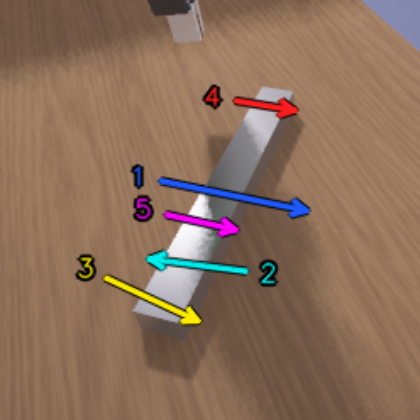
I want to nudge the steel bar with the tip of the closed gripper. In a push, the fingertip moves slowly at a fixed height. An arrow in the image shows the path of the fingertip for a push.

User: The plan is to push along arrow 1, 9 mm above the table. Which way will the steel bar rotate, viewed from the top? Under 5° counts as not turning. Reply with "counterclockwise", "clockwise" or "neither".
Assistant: counterclockwise
